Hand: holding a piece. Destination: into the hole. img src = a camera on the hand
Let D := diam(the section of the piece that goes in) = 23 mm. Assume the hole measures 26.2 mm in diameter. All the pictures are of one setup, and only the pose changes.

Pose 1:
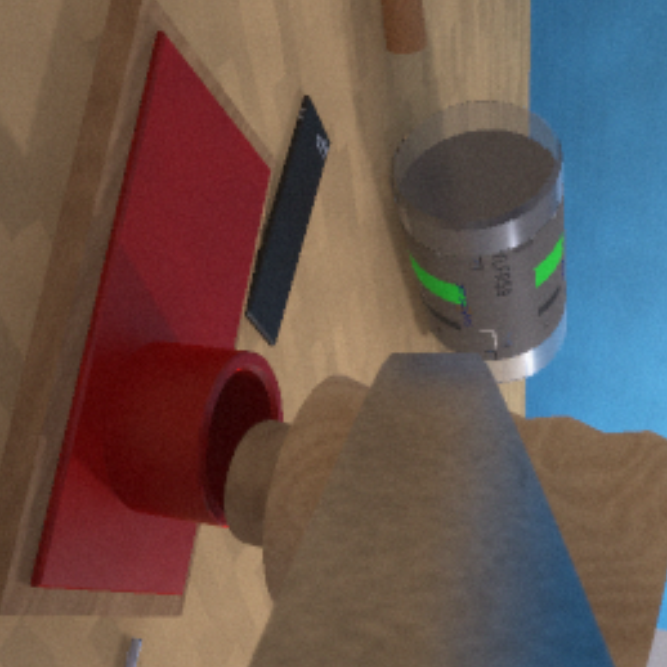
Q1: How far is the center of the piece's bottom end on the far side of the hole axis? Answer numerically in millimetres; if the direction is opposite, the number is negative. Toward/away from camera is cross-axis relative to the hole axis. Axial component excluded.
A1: -2.4
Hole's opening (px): (245, 440)
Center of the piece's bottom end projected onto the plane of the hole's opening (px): (234, 477)
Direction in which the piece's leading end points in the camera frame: [-0.95, -0.20, 0.25]
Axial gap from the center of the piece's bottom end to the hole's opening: 4.3 mm

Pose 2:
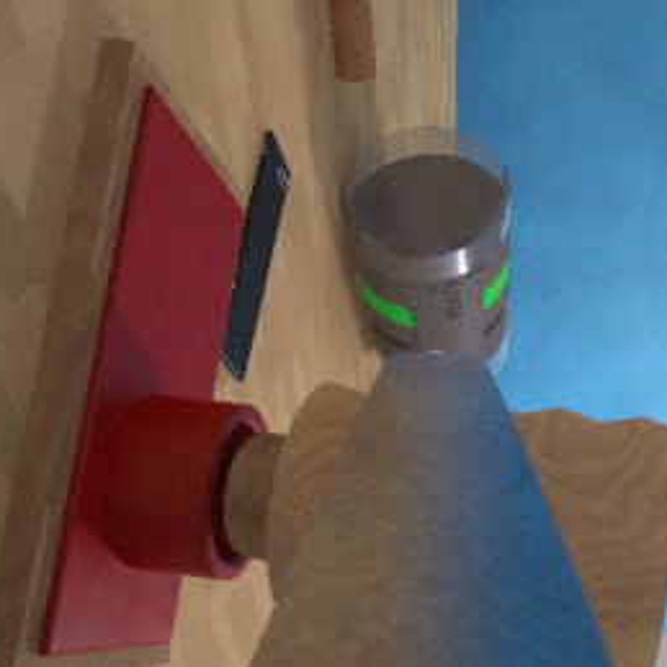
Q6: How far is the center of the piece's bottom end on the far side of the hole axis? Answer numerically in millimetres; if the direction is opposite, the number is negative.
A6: -3.8
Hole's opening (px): (242, 492)
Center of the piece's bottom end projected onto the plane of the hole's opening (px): (235, 492)
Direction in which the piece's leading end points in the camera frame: [-0.96, -0.13, 0.23]
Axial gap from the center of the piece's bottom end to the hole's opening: 3.5 mm

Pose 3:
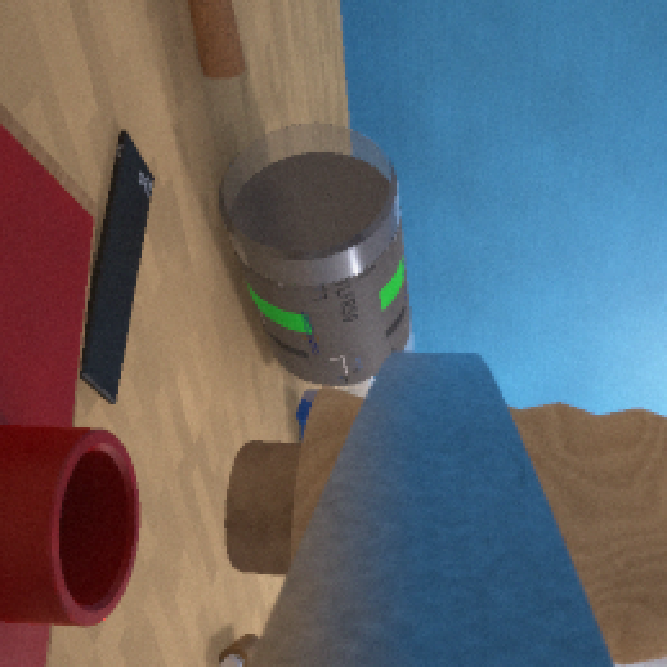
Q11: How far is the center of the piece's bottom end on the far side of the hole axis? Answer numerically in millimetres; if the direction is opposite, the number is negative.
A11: 6.1
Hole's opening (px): (100, 527)
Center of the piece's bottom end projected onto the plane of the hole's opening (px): (118, 500)
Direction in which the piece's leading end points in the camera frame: [-1.00, -0.08, 0.04]
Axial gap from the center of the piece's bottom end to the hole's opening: 22.3 mm

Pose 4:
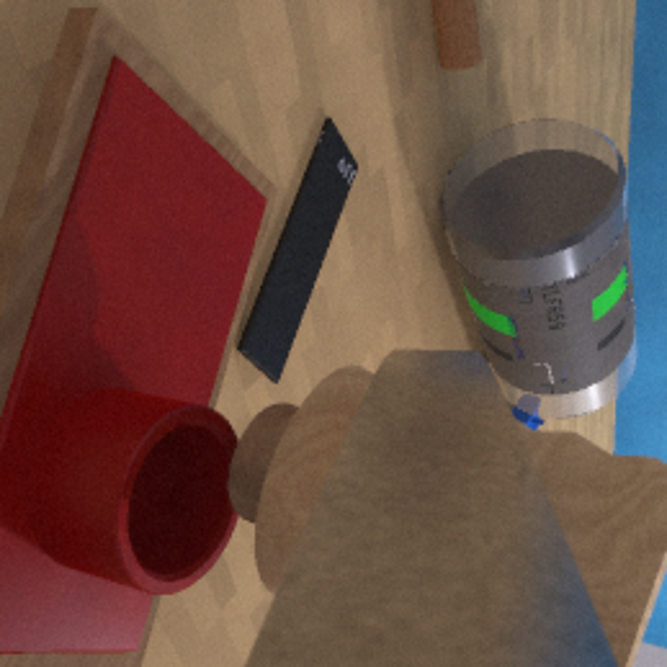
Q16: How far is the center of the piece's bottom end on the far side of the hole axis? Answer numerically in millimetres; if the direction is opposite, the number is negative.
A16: 13.8
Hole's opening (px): (187, 501)
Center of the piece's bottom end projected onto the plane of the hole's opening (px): (246, 456)
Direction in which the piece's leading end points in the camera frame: [-0.90, -0.31, 0.31]
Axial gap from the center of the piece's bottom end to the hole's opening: 4.0 mm

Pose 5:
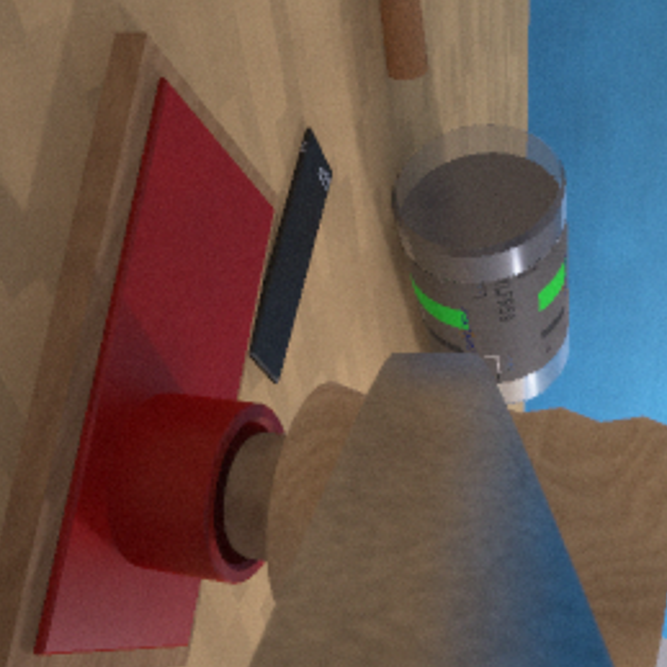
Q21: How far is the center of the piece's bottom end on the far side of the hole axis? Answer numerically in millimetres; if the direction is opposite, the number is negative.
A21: 0.0
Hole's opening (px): (252, 494)
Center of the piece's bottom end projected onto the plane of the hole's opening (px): (252, 494)
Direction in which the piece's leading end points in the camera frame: [-0.96, -0.13, 0.23]
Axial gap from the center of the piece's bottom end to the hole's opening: 0.2 mm

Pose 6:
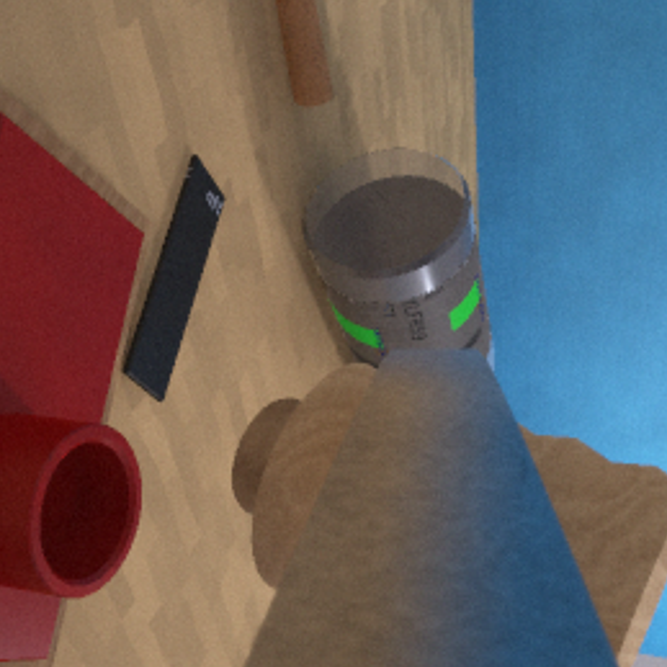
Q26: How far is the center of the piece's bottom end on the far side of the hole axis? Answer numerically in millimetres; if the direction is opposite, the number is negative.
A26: 5.9
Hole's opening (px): (92, 511)
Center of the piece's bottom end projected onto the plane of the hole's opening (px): (123, 434)
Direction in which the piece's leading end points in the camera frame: [-0.87, -0.35, 0.34]
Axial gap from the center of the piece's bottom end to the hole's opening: 31.1 mm

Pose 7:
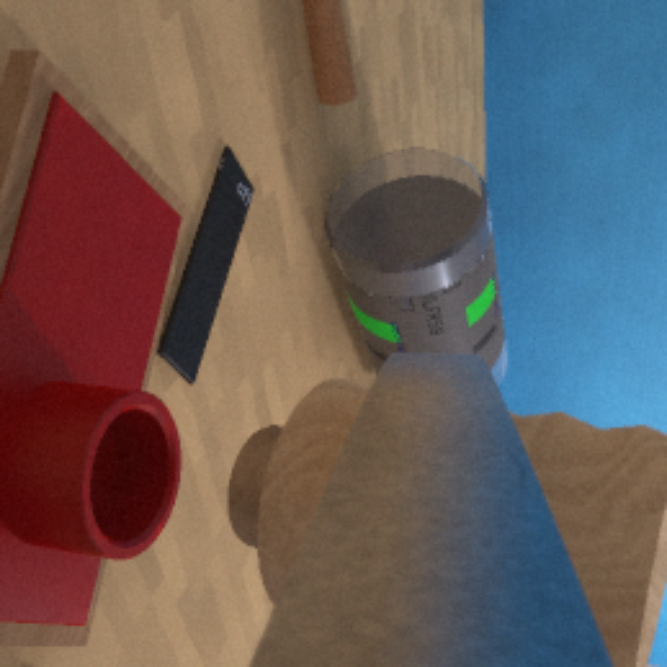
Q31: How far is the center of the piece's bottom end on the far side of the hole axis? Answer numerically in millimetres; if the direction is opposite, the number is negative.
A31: -0.9
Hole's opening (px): (136, 476)
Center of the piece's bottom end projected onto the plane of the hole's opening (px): (135, 467)
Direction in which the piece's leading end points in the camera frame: [-0.93, -0.18, 0.33]
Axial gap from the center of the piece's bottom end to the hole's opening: 26.7 mm

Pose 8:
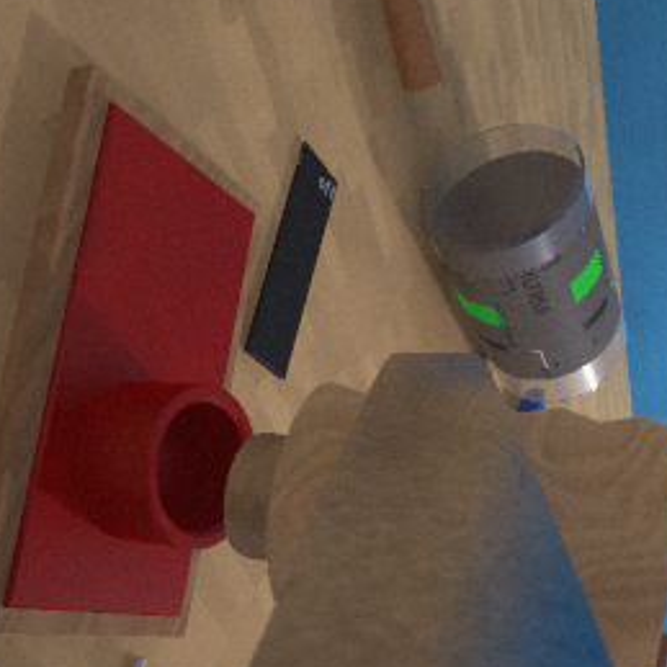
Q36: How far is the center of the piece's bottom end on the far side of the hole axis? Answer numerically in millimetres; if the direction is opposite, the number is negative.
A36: -7.5
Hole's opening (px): (207, 467)
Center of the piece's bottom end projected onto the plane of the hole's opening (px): (178, 486)
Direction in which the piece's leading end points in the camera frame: [-0.96, -0.13, 0.23]
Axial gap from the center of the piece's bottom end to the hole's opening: 17.3 mm
